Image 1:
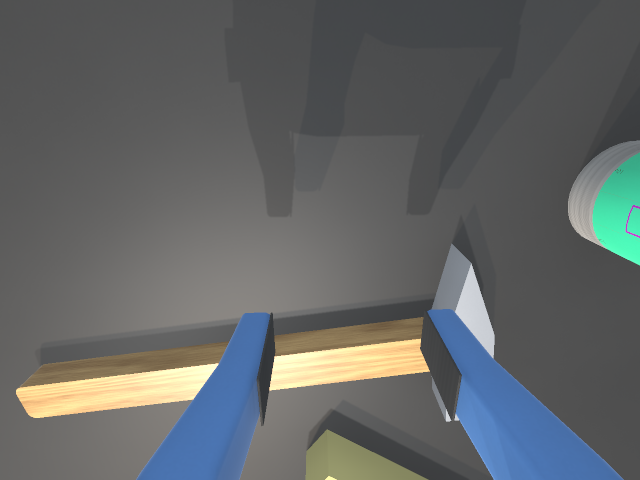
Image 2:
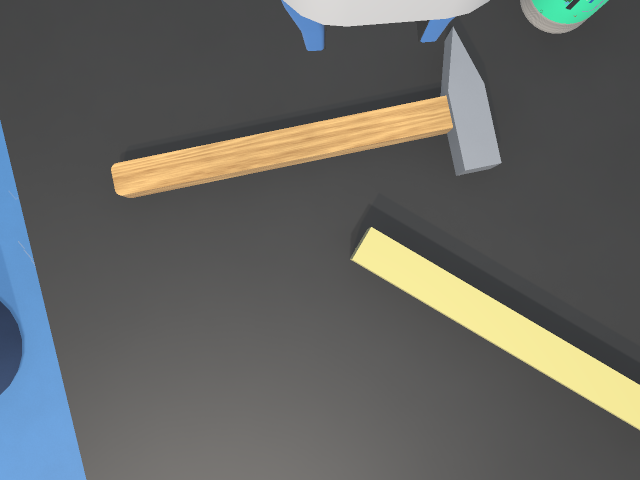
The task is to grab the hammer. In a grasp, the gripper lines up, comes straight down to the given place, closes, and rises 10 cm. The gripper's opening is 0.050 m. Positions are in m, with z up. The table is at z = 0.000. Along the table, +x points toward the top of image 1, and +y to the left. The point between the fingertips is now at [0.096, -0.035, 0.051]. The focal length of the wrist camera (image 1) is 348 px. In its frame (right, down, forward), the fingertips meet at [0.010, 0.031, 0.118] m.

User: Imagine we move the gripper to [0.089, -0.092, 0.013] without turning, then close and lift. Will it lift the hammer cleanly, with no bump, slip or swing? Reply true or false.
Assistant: true
